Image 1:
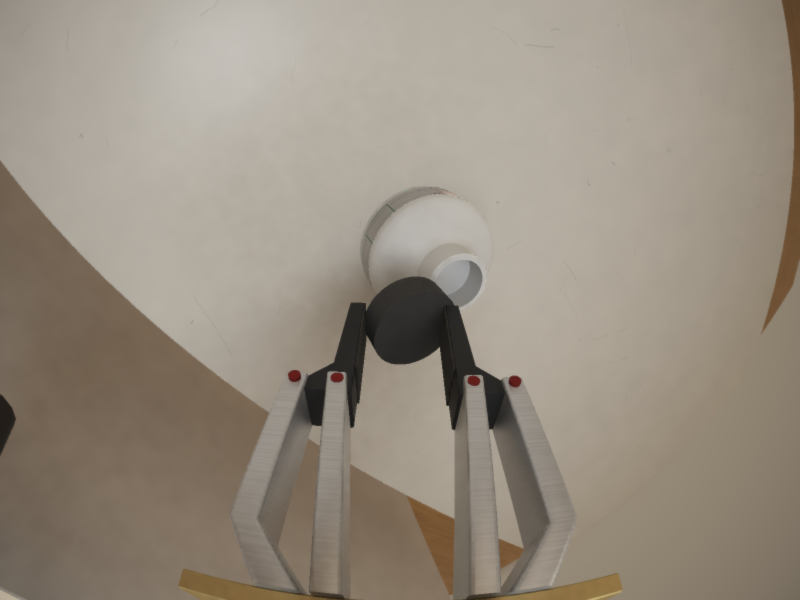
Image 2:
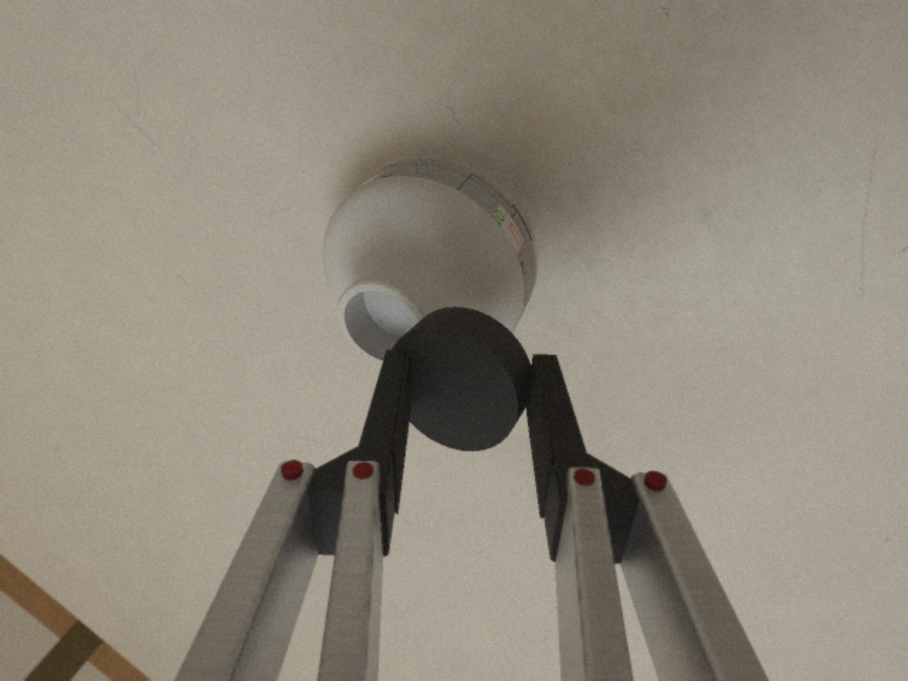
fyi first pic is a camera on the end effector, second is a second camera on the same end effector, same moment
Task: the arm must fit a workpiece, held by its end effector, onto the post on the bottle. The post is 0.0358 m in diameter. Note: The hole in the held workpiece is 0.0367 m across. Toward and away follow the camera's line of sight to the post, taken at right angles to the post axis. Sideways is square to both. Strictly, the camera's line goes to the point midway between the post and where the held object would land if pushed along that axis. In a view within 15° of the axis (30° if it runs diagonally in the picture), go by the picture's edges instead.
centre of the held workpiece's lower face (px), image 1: (404, 313)
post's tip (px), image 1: (458, 284)
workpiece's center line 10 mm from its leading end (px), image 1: (413, 326)
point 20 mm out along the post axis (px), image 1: (476, 303)
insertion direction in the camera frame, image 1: [-0.30, -0.48, 0.82]
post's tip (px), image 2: (382, 328)
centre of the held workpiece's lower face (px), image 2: (468, 369)
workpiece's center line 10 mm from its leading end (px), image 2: (454, 385)
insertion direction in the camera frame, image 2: [0.34, -0.56, 0.76]
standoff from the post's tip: 0.0140 m
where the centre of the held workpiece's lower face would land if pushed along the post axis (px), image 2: (482, 342)
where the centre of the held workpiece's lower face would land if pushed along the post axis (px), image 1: (395, 299)

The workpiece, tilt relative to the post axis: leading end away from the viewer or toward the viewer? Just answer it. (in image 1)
toward

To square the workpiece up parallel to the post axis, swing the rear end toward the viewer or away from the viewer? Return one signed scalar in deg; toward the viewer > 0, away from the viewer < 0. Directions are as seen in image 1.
+8

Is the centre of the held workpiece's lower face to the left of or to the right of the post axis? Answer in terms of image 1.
left

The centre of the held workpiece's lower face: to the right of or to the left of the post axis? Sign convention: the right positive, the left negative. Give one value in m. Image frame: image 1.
-0.0305

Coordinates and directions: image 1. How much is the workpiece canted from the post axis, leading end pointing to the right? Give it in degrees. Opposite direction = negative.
-1

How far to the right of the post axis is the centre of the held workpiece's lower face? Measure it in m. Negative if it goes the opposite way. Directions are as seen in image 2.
+0.0303

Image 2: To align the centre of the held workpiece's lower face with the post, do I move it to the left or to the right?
left
